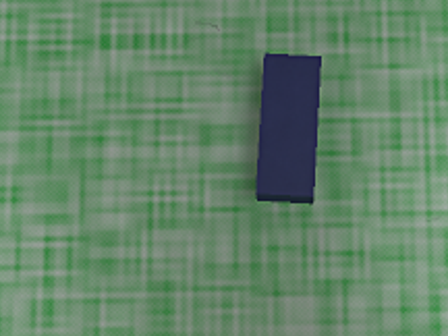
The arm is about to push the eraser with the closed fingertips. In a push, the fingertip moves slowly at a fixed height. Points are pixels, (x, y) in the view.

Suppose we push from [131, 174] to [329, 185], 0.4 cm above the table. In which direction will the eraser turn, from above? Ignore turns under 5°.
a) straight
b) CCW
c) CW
b
